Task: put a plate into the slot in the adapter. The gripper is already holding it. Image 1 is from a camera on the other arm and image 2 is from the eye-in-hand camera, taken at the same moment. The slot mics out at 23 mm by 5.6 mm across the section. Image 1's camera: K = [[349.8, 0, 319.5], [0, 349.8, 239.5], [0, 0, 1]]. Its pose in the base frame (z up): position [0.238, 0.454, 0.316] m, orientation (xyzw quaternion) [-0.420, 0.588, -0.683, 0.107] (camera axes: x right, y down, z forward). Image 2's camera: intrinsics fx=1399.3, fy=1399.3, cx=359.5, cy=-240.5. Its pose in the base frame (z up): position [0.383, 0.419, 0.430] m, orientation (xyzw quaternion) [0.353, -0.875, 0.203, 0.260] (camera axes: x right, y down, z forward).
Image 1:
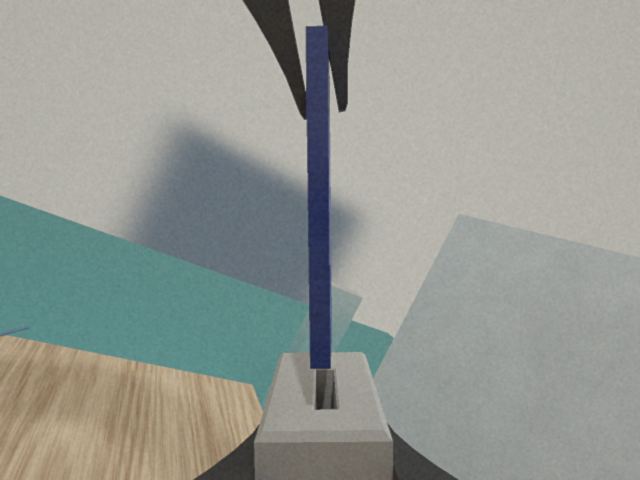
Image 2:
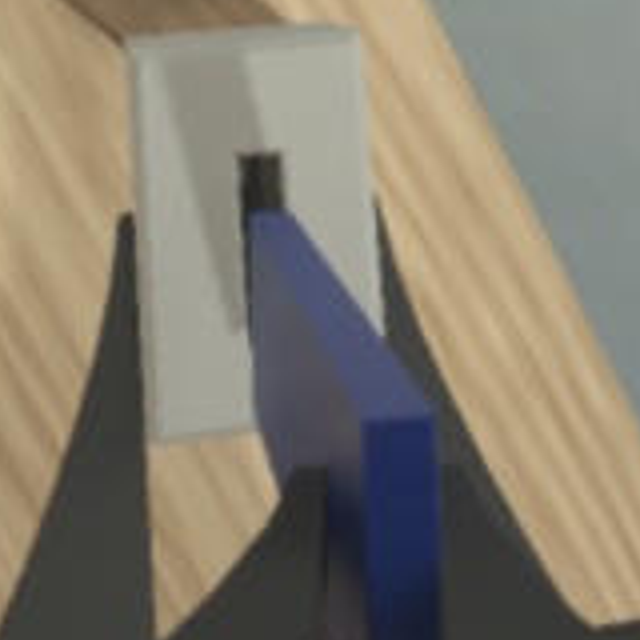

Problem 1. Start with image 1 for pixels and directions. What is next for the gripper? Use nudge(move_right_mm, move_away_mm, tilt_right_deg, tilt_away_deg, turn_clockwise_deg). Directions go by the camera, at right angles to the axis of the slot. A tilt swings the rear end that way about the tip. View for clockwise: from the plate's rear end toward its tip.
nudge(0.7, 4.6, 0, 0, -3)
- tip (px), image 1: [322, 351]
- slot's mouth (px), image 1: [325, 385]
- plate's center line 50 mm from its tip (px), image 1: [320, 160]
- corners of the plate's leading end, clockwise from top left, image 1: [315, 336], [332, 336], [330, 369], [309, 369]
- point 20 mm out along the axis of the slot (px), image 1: [324, 316]
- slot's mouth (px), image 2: [264, 248]
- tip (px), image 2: [271, 310]
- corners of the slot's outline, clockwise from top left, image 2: [236, 157], [280, 152], [293, 341], [248, 347]
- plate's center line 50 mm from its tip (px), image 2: [337, 455]
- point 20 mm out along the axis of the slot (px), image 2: [283, 283]
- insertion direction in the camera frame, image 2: [-0.17, 0.15, 0.97]
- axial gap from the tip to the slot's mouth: 11.9 mm
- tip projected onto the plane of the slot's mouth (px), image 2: [261, 287]
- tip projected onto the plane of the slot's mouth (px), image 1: [322, 394]
